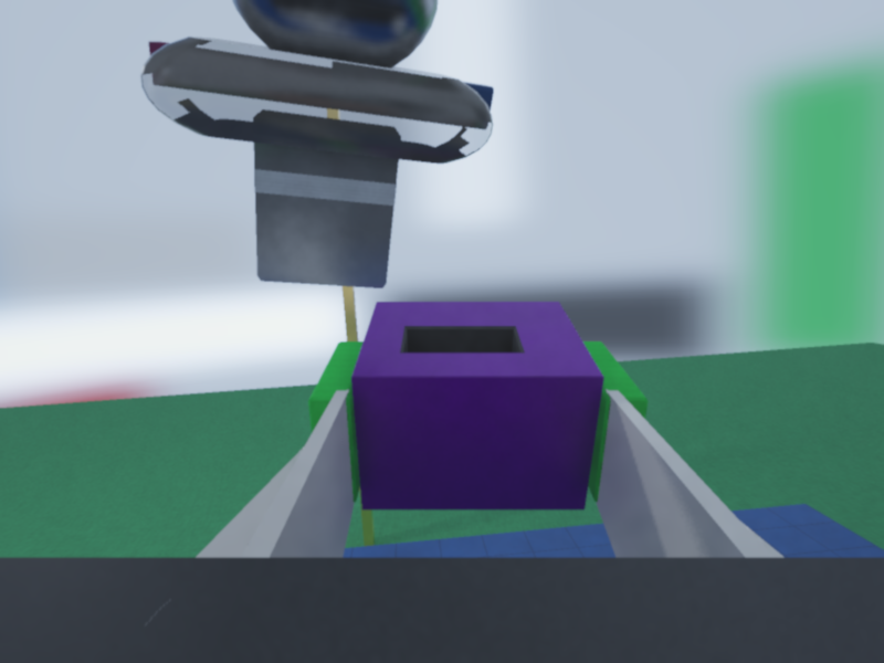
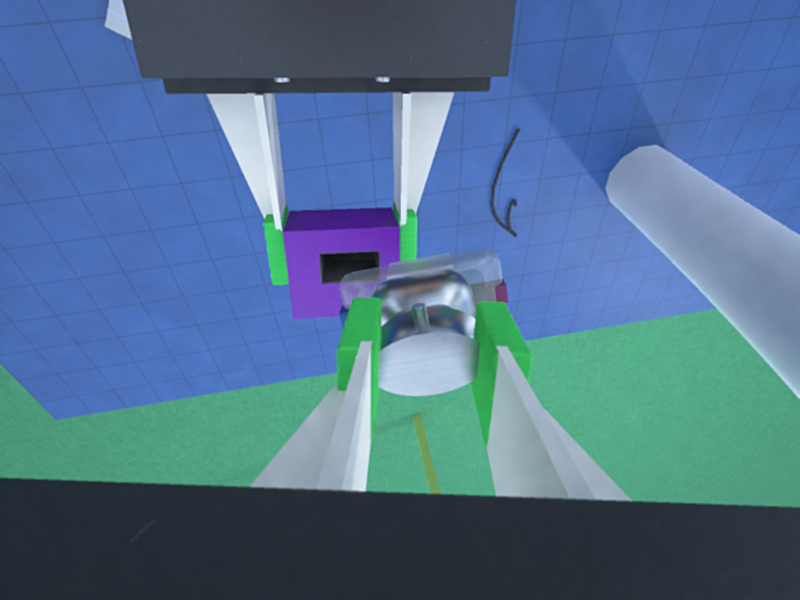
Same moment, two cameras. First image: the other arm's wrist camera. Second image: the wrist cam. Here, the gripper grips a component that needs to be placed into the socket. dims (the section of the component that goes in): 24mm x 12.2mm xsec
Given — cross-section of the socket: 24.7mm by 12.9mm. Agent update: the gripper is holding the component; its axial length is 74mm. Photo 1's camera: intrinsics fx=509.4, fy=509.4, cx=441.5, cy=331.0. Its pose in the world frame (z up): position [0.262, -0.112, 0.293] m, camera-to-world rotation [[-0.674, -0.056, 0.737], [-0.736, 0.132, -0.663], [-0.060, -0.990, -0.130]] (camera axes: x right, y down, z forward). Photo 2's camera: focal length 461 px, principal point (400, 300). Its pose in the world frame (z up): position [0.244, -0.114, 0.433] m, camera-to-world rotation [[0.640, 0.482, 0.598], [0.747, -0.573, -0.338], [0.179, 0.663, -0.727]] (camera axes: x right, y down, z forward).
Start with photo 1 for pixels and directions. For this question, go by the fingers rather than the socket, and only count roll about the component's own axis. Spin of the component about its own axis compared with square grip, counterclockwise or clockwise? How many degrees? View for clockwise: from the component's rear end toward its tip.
Counterclockwise, 12°
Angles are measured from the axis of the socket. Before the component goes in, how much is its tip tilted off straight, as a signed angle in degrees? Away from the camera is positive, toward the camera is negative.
+5°
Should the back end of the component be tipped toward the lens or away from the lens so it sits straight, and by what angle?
Away from the lens, 5°
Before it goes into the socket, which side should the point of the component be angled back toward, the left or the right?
It should be angled back toward the right.
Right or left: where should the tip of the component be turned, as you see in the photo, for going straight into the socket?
right
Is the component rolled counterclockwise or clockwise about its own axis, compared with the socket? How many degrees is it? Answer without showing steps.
Counterclockwise, 10°
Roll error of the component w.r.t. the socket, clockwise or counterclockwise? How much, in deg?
Counterclockwise, 10°
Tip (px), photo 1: (324, 273)
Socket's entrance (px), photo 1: (461, 338)
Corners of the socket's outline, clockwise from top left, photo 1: (406, 327), (513, 327), (521, 351), (403, 351)
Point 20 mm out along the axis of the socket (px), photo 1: (462, 249)
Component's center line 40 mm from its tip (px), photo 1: (332, 49)
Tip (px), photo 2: (421, 271)
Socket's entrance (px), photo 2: (350, 267)
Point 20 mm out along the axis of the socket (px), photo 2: (351, 286)
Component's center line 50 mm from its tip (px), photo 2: (425, 324)
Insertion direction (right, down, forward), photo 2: [-0.12, -0.43, 0.89]
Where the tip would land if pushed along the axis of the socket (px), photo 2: (415, 258)
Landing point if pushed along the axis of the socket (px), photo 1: (331, 344)
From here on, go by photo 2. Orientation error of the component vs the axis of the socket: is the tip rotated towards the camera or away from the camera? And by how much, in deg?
Away, 6°
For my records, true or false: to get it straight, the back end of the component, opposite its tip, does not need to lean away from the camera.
False
